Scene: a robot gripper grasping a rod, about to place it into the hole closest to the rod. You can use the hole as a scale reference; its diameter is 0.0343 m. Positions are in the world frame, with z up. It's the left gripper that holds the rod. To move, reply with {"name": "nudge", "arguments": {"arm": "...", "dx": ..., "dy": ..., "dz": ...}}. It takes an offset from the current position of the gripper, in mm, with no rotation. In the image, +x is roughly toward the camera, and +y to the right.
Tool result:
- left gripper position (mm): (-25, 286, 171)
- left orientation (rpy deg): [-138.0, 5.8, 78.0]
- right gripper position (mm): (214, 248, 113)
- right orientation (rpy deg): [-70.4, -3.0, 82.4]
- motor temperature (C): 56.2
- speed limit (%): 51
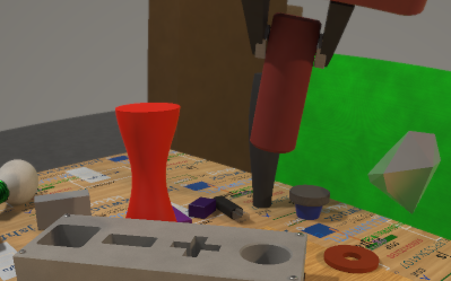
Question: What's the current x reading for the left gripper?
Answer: -25

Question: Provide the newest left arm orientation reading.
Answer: [-138.0, 5.8, 78.0]
